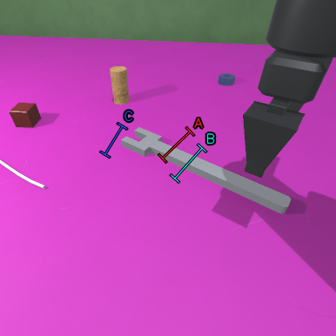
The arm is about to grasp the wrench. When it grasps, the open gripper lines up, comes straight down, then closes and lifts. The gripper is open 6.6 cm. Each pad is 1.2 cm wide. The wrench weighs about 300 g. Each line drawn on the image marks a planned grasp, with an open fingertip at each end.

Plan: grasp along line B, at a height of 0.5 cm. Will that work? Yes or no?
Yes
